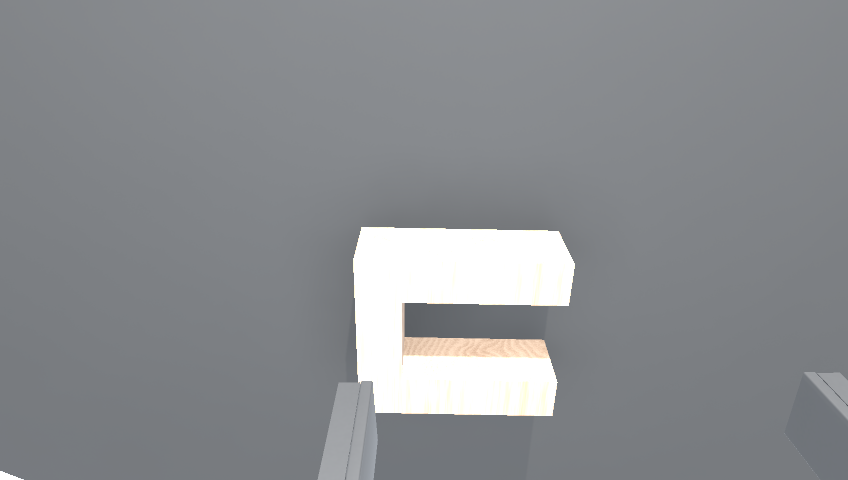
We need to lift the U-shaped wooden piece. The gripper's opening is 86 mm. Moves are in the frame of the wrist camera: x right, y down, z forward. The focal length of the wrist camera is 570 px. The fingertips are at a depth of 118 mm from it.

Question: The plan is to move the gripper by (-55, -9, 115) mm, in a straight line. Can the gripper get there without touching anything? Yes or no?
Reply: Yes

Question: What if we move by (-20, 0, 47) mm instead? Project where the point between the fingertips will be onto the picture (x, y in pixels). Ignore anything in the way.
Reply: (469, 359)

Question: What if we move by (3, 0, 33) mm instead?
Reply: (557, 370)

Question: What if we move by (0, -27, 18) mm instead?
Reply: (561, 272)

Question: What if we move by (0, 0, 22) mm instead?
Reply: (557, 379)
